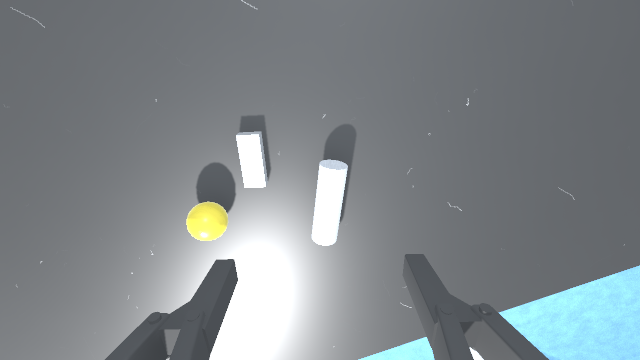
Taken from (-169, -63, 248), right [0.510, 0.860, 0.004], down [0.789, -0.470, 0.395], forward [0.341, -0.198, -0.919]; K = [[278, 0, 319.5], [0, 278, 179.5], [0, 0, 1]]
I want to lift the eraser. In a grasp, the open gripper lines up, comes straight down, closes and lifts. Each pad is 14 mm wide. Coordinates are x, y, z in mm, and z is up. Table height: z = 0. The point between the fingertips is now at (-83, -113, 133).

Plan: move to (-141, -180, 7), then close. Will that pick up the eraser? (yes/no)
yes

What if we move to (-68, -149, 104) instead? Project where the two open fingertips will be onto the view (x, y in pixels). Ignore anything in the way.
(219, 277) and (350, 273)

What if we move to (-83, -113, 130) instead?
(237, 265) and (401, 261)
